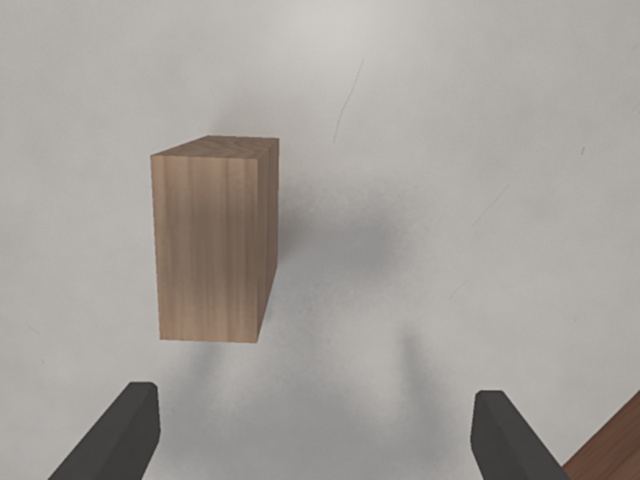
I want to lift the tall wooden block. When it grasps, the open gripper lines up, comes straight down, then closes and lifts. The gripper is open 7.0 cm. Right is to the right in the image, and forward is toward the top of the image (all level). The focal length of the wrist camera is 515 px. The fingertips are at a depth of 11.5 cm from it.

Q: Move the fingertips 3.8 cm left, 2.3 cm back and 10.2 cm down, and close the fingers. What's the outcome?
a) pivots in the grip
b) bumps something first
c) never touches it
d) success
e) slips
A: c

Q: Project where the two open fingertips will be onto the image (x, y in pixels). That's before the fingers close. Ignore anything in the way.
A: [147, 315] and [311, 319]

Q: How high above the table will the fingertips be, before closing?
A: 3.4 cm
